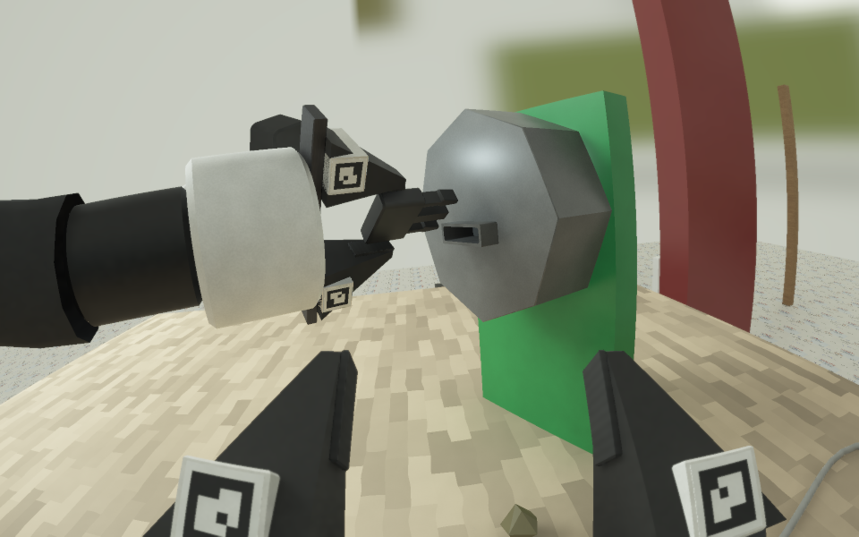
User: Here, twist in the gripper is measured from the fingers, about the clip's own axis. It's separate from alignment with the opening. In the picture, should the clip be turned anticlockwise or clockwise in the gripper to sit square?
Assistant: anticlockwise
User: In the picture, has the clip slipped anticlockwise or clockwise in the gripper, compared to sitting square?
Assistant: clockwise
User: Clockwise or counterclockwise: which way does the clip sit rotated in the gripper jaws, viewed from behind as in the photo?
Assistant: Clockwise
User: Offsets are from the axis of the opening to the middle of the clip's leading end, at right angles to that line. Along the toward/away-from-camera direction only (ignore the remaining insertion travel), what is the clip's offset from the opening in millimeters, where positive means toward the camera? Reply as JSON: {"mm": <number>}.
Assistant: {"mm": -8}
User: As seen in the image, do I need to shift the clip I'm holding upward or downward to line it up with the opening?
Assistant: downward
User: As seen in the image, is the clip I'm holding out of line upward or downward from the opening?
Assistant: upward
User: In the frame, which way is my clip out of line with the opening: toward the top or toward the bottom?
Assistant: top
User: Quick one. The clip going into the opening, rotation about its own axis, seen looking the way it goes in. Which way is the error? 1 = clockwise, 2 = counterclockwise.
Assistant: 2
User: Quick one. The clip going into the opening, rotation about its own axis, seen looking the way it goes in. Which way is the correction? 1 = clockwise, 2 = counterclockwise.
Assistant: 1
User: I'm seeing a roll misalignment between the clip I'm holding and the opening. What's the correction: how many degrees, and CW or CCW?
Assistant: 34° CW
